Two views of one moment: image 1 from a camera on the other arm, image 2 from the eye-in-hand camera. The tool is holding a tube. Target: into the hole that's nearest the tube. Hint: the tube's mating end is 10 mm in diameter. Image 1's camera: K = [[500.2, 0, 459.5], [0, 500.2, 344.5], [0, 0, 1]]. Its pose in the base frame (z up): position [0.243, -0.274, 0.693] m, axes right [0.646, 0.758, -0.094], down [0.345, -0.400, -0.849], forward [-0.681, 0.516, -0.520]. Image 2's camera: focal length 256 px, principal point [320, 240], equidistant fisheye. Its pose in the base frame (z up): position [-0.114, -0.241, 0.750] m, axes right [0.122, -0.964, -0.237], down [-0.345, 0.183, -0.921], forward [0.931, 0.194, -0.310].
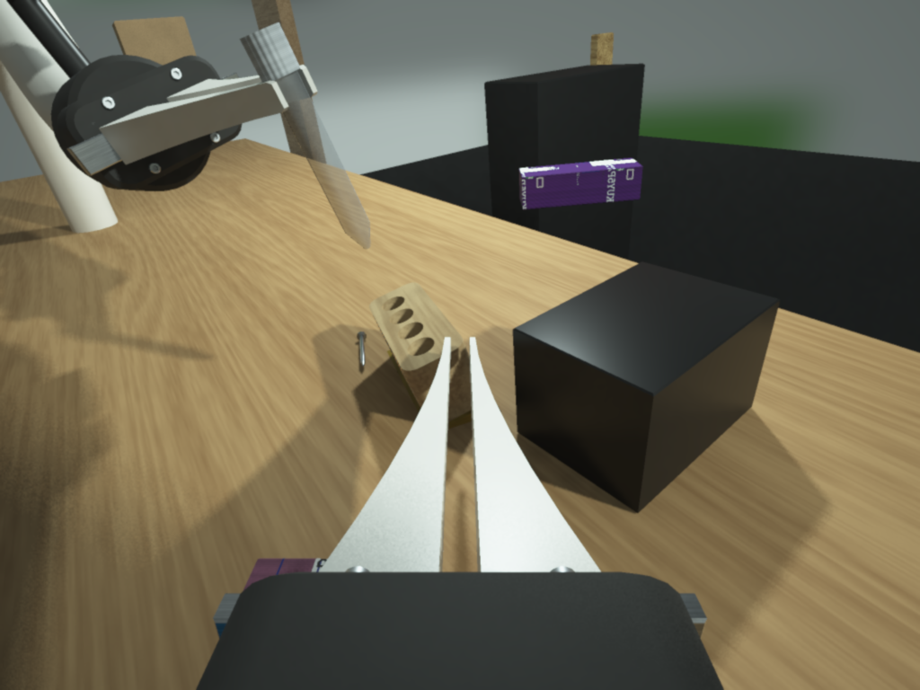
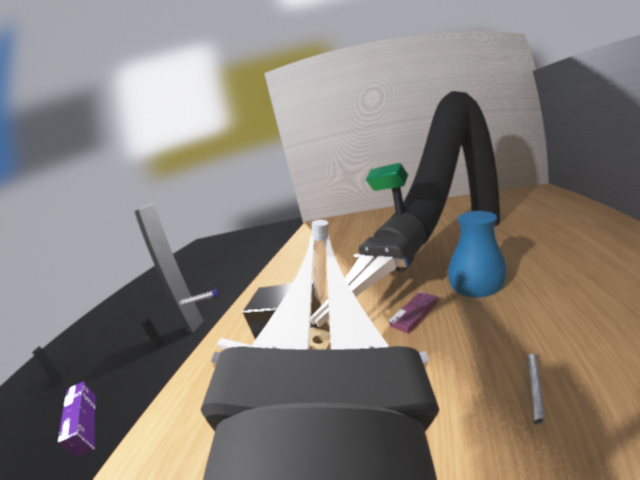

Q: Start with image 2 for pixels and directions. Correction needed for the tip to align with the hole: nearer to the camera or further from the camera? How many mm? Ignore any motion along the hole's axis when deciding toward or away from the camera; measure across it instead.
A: Further, 0.3 mm

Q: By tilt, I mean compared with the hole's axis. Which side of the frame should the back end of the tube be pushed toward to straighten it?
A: Left

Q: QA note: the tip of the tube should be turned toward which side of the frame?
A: Right

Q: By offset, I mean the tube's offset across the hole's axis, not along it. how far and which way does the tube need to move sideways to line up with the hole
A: 3.3 mm left

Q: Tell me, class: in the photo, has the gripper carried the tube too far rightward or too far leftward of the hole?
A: It has carried it too far rightward.

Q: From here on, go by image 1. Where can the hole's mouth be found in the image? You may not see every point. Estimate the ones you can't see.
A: [420, 346]

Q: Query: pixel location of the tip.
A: [367, 247]

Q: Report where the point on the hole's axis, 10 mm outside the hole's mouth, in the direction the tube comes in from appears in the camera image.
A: [412, 328]

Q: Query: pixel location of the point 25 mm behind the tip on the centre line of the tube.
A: [337, 186]

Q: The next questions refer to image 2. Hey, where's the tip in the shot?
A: [319, 300]

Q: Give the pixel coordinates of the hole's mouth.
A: [318, 339]

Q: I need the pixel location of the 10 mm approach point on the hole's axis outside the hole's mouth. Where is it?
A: [318, 332]

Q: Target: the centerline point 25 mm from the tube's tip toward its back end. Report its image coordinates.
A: [319, 277]

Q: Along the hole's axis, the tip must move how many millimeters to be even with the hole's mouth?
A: 51.6 mm

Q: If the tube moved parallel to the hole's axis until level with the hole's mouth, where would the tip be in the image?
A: [321, 339]

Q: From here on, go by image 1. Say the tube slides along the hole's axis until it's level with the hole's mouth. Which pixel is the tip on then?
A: [415, 350]
